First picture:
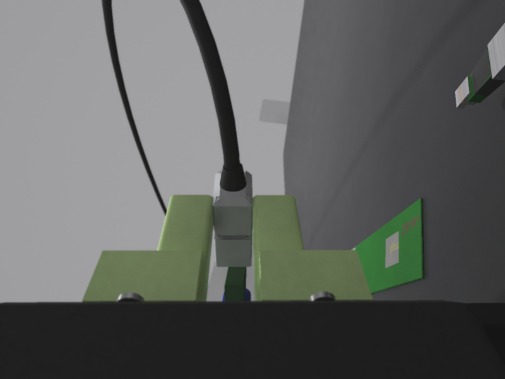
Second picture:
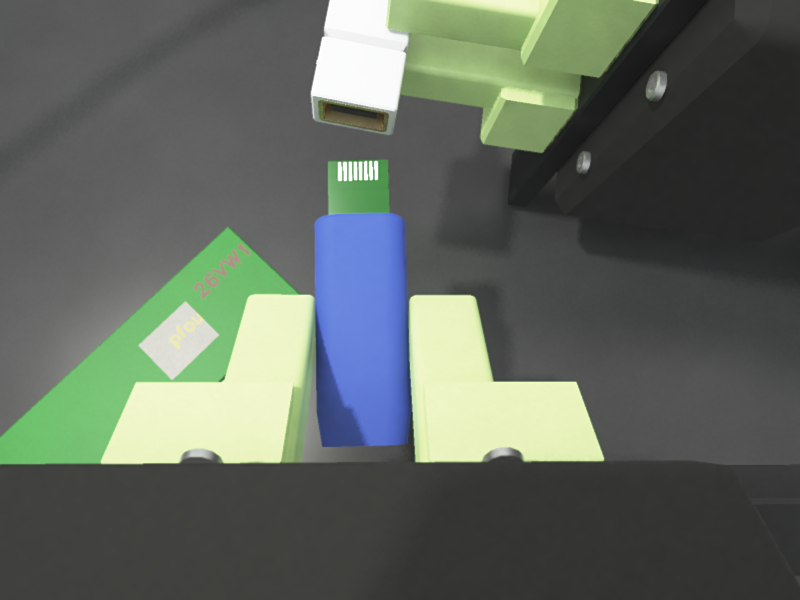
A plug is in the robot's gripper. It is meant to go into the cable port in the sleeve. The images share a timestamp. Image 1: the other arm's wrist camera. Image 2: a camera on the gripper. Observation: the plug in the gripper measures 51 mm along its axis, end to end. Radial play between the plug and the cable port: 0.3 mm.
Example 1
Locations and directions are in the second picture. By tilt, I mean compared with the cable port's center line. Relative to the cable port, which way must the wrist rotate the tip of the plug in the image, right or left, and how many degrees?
Right, 11.0 degrees

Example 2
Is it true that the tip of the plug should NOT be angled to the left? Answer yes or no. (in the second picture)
yes

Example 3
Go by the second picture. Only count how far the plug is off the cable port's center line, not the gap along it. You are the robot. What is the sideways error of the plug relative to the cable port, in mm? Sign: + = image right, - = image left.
+2.7 mm

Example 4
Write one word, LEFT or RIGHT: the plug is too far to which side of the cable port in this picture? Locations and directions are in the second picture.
RIGHT

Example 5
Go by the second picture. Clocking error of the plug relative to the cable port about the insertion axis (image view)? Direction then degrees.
CCW 5.0 deg

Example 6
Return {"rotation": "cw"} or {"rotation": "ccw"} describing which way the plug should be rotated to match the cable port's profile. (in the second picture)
{"rotation": "cw"}
